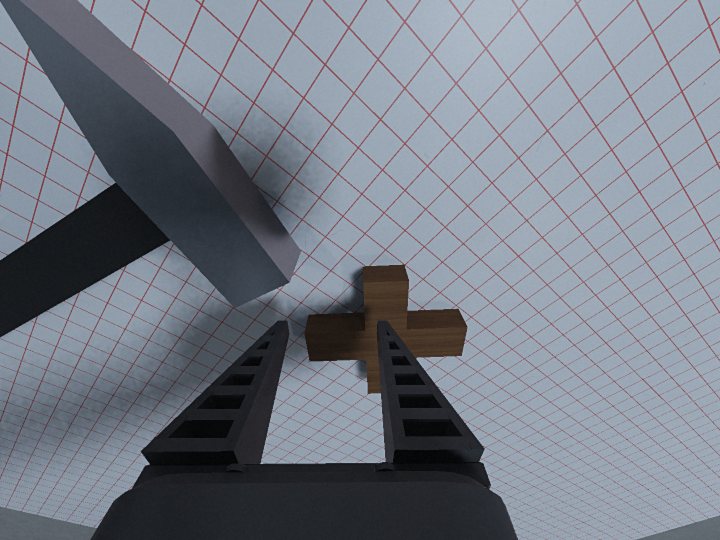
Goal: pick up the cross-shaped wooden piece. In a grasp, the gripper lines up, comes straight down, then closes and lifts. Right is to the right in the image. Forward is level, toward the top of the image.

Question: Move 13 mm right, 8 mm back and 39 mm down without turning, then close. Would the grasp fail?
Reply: Yes

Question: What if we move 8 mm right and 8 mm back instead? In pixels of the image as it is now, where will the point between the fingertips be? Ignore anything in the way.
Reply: (350, 340)

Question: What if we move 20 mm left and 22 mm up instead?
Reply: (277, 366)

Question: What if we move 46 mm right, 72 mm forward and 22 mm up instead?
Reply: (492, 170)

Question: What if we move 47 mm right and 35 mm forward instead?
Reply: (447, 259)
